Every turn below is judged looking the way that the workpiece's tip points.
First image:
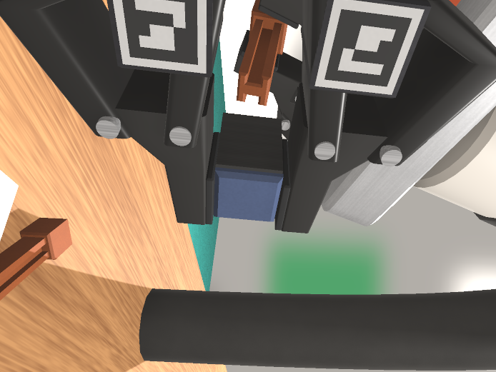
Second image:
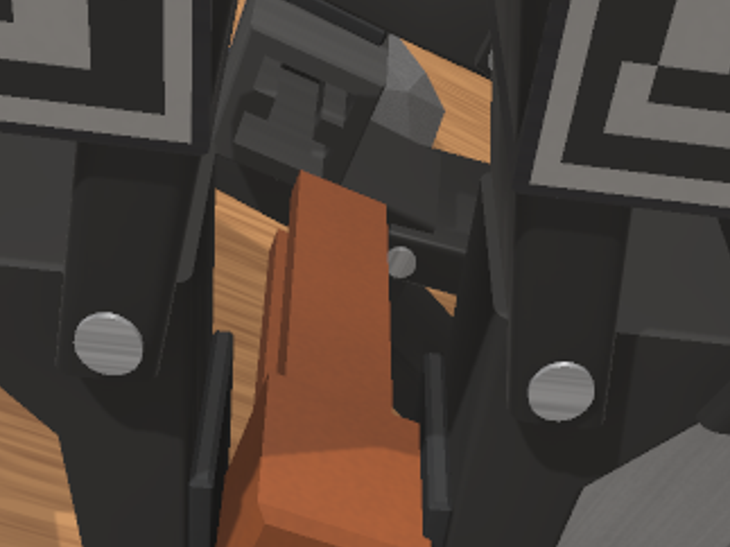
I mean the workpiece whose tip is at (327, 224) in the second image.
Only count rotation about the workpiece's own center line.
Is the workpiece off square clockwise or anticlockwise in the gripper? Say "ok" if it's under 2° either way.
Clockwise
